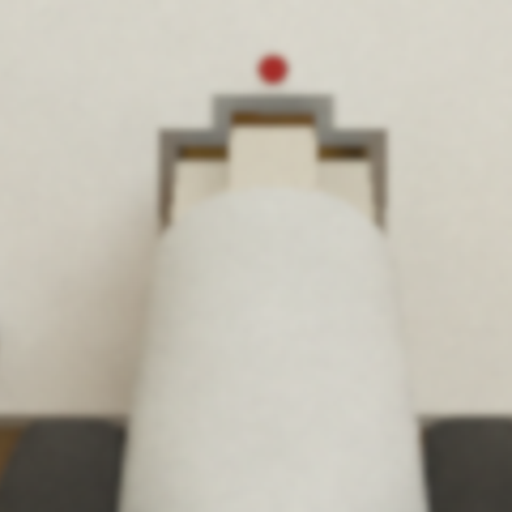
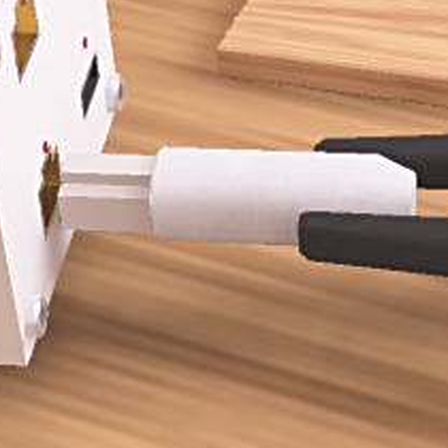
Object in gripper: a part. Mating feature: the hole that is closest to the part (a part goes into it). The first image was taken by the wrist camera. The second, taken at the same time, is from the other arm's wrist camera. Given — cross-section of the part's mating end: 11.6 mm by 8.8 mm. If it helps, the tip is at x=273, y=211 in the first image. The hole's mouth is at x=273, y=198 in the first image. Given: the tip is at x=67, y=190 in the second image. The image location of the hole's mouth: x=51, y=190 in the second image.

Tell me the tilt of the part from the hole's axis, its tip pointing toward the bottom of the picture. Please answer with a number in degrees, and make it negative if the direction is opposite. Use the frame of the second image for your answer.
0.0

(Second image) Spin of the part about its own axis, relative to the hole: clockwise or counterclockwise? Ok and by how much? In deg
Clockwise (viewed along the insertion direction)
0.0°

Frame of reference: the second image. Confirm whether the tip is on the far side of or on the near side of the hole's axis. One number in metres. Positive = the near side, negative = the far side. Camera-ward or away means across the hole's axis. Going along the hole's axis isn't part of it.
0.000

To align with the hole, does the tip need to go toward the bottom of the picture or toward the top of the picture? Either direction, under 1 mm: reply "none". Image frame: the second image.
none
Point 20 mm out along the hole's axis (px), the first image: x=272, y=317
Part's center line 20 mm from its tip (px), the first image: x=273, y=333
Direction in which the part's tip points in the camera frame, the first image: [0.00, -0.28, 0.96]
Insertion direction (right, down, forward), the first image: [0.00, -0.28, 0.96]
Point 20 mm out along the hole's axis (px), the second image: x=173, y=195
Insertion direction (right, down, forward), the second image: [-0.99, -0.05, 0.13]
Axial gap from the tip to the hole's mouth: 0.003 m
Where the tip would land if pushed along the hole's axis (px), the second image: x=51, y=190
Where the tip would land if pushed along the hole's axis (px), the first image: x=273, y=197
